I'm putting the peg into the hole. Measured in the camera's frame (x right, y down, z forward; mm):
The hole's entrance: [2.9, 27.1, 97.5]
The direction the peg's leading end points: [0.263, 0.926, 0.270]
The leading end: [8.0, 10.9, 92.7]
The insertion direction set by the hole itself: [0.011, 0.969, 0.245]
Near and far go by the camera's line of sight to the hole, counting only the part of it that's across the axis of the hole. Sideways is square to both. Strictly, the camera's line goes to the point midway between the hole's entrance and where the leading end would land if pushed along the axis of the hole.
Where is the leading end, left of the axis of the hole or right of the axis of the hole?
Right
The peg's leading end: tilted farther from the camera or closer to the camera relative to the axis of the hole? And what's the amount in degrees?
Farther, 3°
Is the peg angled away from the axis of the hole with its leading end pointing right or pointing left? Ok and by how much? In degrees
Right, 14°
